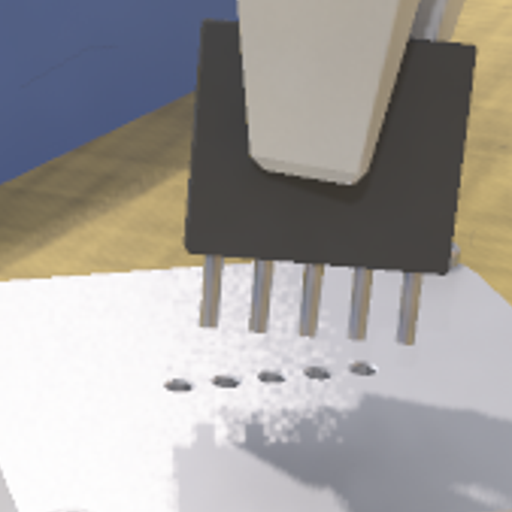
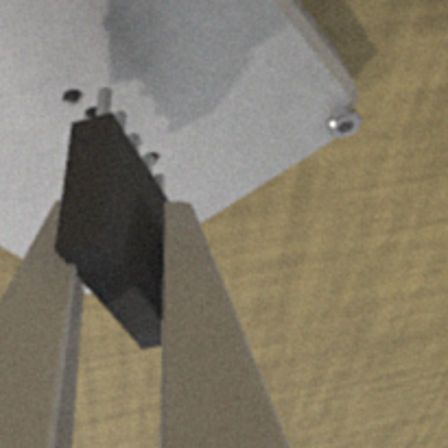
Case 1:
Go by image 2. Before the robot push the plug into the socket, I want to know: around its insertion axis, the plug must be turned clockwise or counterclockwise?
Counterclockwise

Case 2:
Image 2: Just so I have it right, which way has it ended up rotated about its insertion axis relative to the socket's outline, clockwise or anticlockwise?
Clockwise

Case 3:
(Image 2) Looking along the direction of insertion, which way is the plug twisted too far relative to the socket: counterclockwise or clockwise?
clockwise

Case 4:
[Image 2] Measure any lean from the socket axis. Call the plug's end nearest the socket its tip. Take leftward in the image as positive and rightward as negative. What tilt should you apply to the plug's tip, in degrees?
14°

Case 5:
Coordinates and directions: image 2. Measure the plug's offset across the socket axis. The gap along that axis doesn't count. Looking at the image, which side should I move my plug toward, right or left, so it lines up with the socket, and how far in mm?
Left, 2.6 mm

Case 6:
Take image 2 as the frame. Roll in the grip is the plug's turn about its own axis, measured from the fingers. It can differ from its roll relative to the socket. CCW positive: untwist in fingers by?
-23°

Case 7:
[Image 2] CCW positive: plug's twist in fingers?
+23°

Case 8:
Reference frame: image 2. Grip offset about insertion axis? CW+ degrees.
-23°

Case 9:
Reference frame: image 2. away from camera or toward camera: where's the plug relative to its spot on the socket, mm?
toward camera, 3.7 mm

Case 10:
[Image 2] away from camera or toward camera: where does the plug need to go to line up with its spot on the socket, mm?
away from camera, 3.7 mm

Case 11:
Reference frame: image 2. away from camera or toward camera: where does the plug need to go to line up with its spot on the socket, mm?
away from camera, 3.7 mm
